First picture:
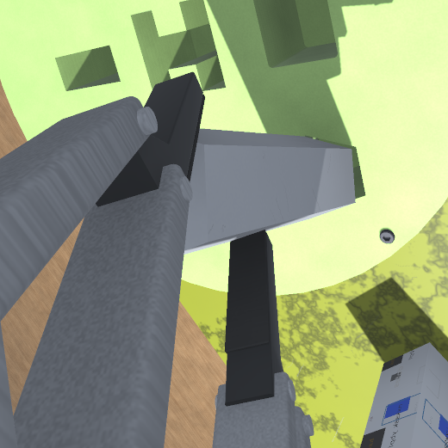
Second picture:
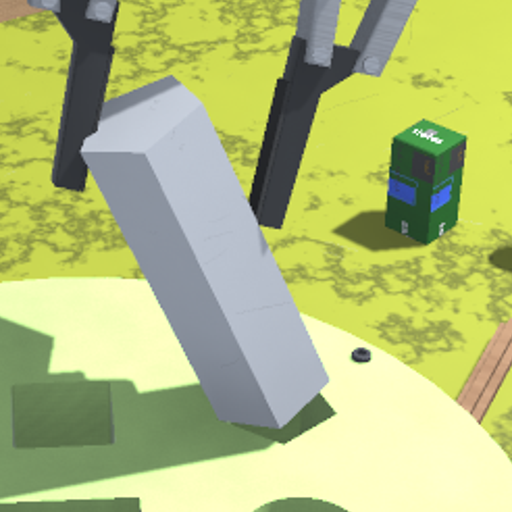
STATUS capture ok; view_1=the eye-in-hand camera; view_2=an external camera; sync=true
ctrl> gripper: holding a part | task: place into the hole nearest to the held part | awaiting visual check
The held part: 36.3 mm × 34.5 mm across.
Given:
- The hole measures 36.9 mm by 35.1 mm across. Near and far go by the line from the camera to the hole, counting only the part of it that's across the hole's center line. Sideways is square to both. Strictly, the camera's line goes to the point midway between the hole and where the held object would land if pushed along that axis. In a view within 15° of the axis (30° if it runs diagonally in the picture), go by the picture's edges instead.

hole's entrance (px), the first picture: (326, 172)
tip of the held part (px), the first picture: (319, 176)
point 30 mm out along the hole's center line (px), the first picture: (303, 203)
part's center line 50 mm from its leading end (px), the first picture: (264, 182)
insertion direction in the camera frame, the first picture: [0.45, -0.31, 0.84]
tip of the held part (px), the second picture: (271, 388)
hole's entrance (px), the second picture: (274, 404)
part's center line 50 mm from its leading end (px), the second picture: (213, 269)
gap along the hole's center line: 7 mm
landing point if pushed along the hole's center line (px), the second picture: (270, 406)
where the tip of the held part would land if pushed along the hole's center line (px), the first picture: (324, 170)

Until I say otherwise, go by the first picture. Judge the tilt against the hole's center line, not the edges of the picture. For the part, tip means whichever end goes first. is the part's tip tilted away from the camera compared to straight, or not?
yes

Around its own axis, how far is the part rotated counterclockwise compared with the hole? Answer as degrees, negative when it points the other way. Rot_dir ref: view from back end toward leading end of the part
0

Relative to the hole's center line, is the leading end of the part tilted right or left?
right

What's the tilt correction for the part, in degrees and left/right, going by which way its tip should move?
16° left

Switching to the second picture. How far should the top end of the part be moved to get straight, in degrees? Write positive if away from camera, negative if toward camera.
+5°

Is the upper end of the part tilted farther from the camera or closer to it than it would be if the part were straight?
closer
